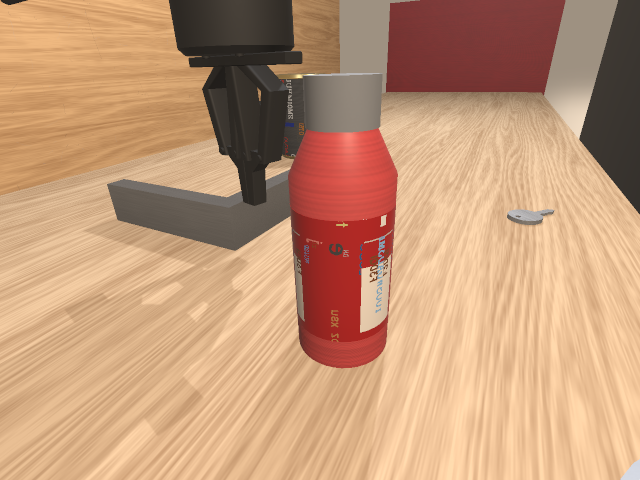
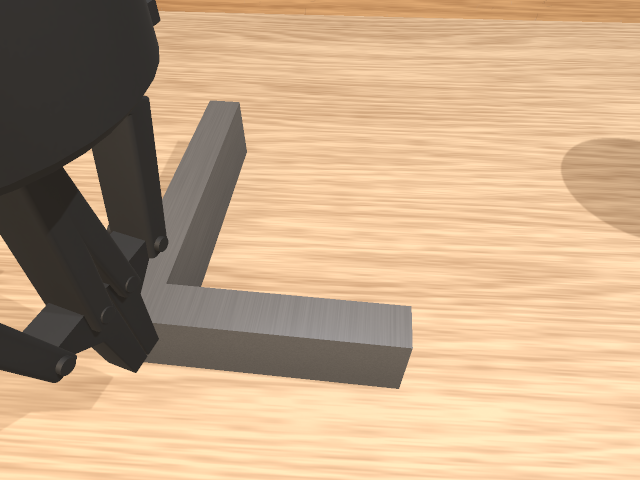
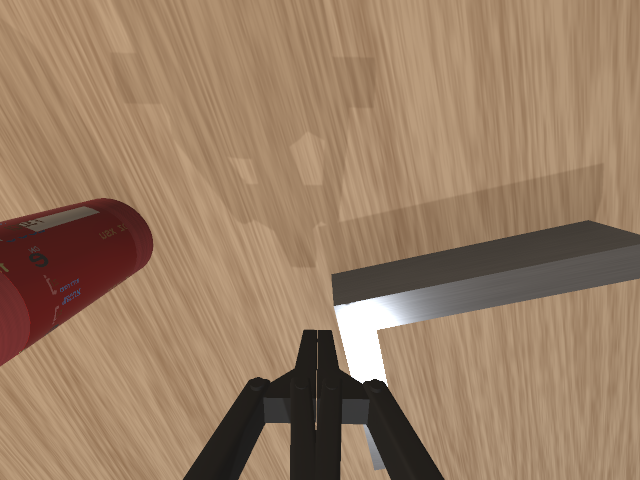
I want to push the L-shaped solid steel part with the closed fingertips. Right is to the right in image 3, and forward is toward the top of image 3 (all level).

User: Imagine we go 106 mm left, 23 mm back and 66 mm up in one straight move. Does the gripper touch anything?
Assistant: No.
